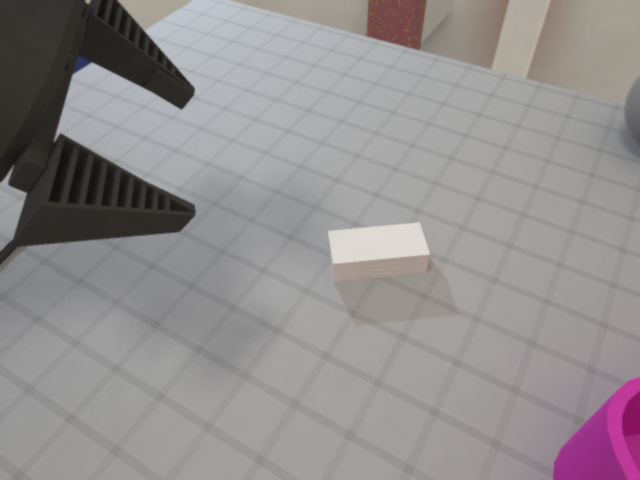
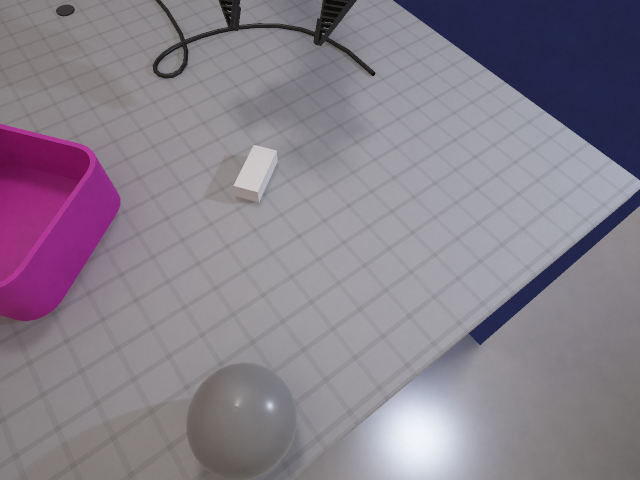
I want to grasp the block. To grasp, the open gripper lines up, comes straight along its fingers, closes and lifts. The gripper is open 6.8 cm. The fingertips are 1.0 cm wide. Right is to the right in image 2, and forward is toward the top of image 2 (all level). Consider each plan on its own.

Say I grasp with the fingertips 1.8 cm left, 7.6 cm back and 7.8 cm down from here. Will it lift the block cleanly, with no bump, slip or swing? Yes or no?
Yes

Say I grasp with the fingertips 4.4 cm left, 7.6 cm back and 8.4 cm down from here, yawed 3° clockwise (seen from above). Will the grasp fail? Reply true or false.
true

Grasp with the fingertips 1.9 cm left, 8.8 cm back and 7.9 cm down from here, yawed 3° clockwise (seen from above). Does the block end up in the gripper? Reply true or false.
true

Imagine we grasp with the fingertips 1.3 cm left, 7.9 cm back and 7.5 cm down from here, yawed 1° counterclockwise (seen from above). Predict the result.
It's held firmly, and lifts cleanly.

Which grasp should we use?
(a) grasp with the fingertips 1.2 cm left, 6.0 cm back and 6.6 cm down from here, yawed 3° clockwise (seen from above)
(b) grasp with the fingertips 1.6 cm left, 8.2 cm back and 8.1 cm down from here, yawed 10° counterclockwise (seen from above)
(b)

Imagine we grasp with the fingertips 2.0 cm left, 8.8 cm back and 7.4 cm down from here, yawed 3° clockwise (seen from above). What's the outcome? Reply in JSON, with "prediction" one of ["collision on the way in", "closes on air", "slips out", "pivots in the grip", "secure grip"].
{"prediction": "secure grip"}
